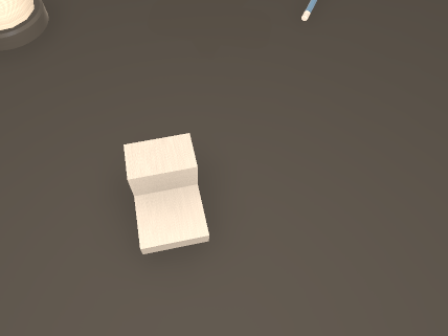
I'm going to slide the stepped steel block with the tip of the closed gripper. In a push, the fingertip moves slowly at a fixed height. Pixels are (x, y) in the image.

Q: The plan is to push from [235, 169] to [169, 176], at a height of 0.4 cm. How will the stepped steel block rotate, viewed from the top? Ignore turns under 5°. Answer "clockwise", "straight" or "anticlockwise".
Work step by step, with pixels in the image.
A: In the image, it goes mostly left.
The center of mass is at [165, 184]. Projected to the push's height, it's at [166, 191].
The push's line passes above the center of mass.
Pushing left, above the center of mass, turns it counterclockwise.
Answer: anticlockwise
